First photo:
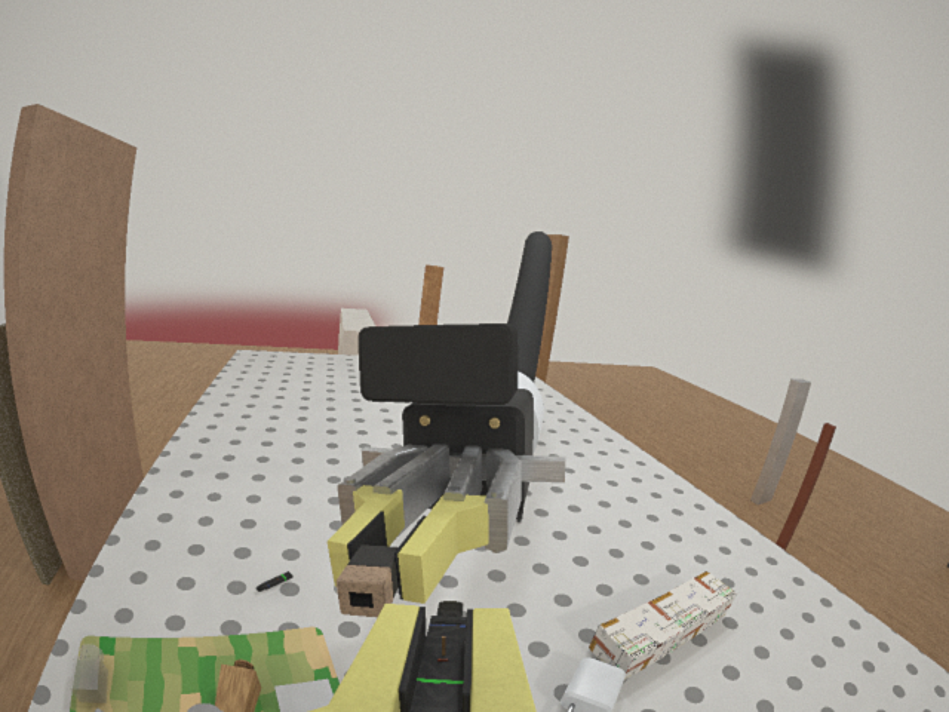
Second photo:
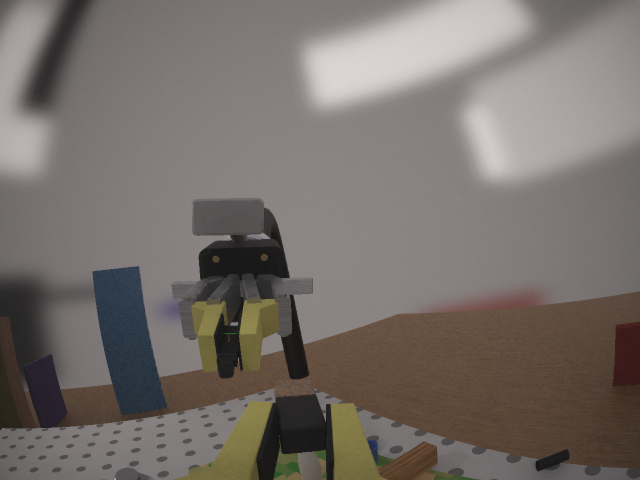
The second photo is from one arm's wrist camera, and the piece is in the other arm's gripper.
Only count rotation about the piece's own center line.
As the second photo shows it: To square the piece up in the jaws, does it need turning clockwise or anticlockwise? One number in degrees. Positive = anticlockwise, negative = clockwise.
0
